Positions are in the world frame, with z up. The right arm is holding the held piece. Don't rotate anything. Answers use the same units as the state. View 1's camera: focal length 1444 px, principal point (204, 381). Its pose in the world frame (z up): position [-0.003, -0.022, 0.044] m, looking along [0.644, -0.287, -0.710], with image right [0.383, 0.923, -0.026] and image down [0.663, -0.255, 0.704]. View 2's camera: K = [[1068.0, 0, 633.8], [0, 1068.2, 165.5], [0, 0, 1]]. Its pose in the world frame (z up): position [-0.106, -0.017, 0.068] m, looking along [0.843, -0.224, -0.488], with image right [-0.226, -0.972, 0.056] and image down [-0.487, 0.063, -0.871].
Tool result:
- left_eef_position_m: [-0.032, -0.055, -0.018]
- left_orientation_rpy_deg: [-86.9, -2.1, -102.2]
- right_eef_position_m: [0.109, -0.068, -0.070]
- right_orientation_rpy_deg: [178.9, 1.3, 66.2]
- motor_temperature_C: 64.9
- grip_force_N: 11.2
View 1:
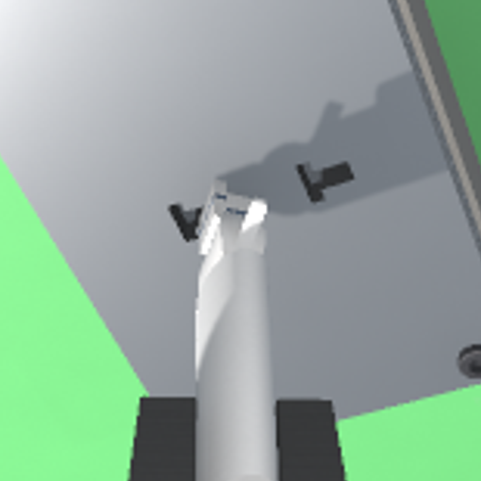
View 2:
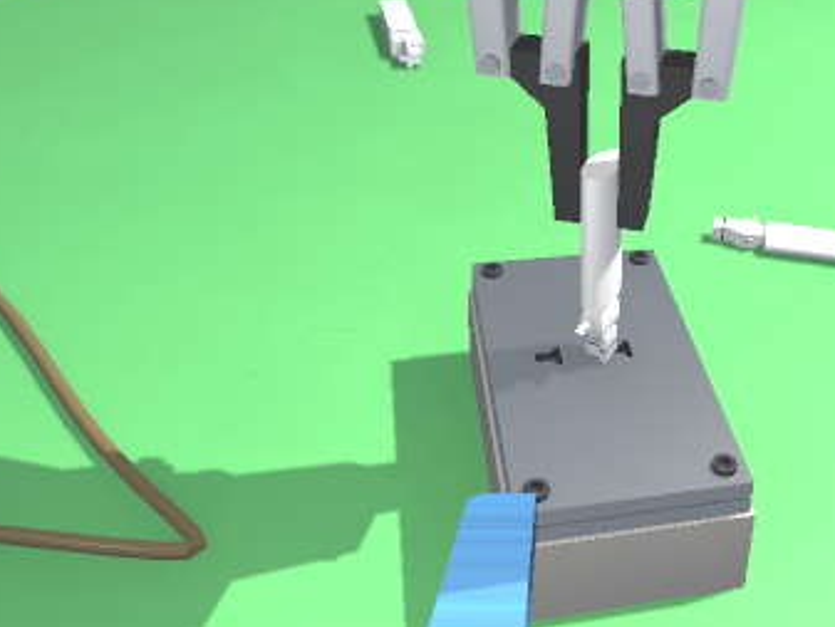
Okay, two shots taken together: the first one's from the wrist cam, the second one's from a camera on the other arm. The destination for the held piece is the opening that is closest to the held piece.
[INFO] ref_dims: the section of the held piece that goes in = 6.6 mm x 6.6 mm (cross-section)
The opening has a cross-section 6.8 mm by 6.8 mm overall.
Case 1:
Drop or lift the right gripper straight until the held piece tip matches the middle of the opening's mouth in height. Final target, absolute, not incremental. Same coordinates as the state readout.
[0.109, -0.068, -0.070]
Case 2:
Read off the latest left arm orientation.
[-86.9, -2.1, -102.2]
